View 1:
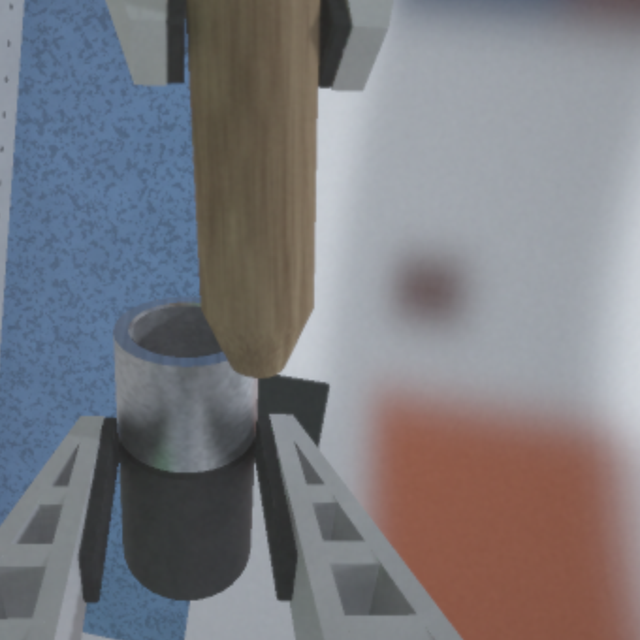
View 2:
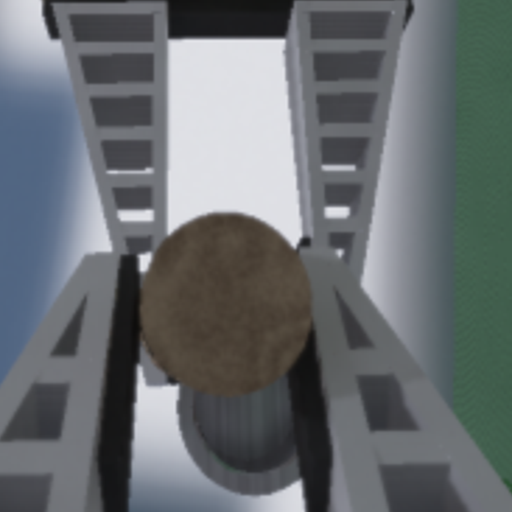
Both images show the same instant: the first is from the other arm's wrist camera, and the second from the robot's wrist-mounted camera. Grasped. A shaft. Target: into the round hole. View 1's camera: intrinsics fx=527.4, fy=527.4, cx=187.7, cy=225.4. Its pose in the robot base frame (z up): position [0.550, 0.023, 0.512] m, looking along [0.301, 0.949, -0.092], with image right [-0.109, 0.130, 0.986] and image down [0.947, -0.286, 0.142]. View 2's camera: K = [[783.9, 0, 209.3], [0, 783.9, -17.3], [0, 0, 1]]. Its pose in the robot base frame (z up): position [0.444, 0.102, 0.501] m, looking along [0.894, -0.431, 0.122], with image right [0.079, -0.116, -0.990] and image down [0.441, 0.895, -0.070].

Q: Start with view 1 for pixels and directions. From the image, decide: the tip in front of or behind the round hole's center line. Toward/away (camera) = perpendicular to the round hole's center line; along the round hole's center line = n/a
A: in front
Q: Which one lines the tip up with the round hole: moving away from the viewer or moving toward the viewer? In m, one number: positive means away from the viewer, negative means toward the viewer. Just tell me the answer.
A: 0.0117
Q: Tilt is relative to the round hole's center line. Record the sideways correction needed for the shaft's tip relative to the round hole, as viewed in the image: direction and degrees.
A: Left, 3°
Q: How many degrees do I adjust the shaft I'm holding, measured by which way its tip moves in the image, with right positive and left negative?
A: -3°
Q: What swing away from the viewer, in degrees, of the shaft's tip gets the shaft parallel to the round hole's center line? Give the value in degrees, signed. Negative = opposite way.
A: 0
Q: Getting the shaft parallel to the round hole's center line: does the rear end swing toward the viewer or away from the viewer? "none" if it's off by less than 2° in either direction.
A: none
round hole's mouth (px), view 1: (186, 327)
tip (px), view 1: (257, 362)
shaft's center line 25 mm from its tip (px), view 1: (255, 208)
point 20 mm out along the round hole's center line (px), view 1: (186, 220)
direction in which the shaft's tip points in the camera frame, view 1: [0.05, 0.96, 0.29]
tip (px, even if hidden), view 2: (187, 325)
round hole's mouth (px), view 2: (253, 405)
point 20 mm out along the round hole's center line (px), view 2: (264, 412)
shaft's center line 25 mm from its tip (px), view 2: (197, 319)
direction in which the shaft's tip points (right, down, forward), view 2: [-0.08, 0.43, 0.90]
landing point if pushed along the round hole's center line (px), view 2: (187, 325)
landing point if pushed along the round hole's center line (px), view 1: (257, 364)
